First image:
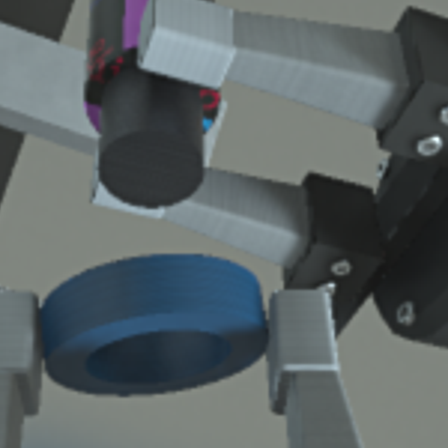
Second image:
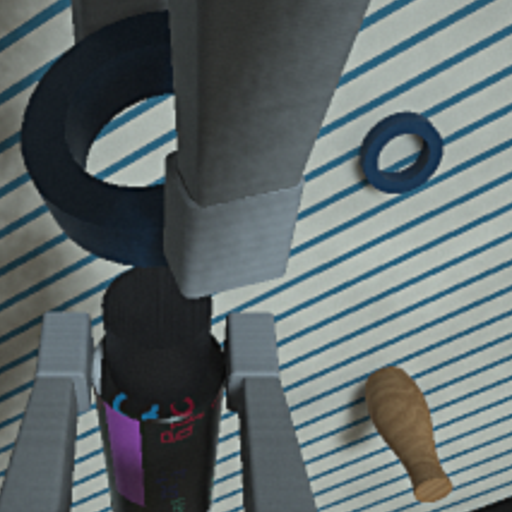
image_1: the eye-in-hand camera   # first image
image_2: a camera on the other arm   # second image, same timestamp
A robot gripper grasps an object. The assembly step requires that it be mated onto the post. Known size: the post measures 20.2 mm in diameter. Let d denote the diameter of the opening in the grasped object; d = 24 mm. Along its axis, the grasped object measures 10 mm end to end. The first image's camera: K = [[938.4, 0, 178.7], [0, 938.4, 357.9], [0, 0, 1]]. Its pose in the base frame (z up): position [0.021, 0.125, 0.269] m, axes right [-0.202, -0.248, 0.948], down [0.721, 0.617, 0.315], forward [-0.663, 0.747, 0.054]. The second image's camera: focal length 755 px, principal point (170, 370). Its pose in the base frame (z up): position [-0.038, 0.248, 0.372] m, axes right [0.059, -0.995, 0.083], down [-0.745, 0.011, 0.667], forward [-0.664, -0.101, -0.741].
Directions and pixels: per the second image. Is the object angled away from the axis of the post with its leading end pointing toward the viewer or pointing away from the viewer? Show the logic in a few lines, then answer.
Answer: If it were straight, the object would be seen about 50° from end-on
It's seen about 40° from end-on
Its rear end leans 50 - 40 = 10° toward the viewer, so its leading end points away from the viewer
So: Away

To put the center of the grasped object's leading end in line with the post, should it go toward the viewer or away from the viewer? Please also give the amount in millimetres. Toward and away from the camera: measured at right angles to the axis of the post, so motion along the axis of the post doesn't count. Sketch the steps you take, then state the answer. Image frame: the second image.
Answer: The second image: leading end at (165, 158), post at (157, 304)
The first image: leading end at (151, 304), post at (151, 171)
Let g be the gap along the axis, d the offset away from the second image's camera, and s the offset to the right in the second image
s ≈ 1.7 mm
In the second image it looks 21.1 mm out along the axis: 0.63 g + 0.77 d - 0.01 s = 21.1
In the first image it looks 21.7 mm out along the axis: 0.69 g - 0.19 d - 0.69 s = 21.7
Solving: g = 33.2 mm, d = 0.2 mm
So: Toward, 0.2 mm

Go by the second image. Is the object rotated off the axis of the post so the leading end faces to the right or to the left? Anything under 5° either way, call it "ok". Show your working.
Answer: Leading end at (165, 158)
10 mm back along its center line: (150, 110)
If it were straight, that would be at (165, 99)
The difference has a component of 14.9 px to the left
At about 7.49 px/mm, that's 14.9 / 7.49 = 2.0 mm
Its rear end leans asin(2.0 / 10) = 12° that way, so its leading end points to the right
So: Right

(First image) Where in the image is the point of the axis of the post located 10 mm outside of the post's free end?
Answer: (151, 209)

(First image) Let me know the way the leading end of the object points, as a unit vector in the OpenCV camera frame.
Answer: [-0.13, -0.93, 0.35]

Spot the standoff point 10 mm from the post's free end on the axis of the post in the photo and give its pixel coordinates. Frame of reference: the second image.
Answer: (156, 267)

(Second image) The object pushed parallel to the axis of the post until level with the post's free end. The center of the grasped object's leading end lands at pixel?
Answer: (166, 303)

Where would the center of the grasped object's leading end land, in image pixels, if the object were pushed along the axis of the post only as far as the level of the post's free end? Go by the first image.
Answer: (152, 164)

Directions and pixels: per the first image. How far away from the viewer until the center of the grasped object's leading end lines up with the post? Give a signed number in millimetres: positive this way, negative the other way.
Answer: 1.7

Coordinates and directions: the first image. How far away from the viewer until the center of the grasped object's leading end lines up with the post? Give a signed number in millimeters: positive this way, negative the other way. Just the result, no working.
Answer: 1.7

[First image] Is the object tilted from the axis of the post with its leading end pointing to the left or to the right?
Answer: Left

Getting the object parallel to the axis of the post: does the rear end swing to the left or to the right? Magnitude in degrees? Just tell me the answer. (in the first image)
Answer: Left, 7°
